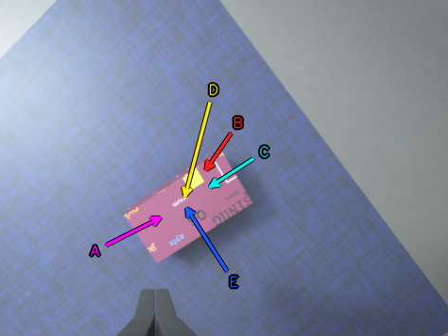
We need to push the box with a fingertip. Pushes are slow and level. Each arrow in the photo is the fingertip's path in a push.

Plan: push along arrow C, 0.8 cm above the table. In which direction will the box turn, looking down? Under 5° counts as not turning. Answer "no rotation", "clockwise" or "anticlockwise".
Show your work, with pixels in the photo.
The push goes from (252, 159) to (210, 186).
In the photo, it goes mostly left.
The center of mass is at (185, 205).
The push's line passes through the center of mass.
Pushing left, through the center of mass, slides it with almost no turn.
Answer: no rotation
